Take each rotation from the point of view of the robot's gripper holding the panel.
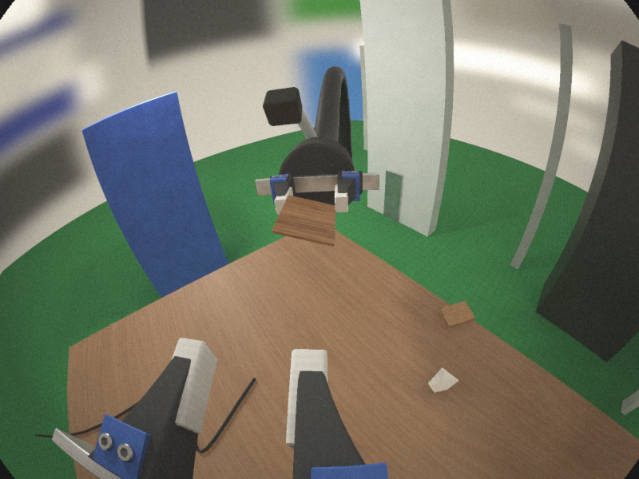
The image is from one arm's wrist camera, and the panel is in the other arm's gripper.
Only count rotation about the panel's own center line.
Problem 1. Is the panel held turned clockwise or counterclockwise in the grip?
counterclockwise
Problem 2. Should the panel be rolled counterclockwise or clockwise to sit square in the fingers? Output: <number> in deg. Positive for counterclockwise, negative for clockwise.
-17
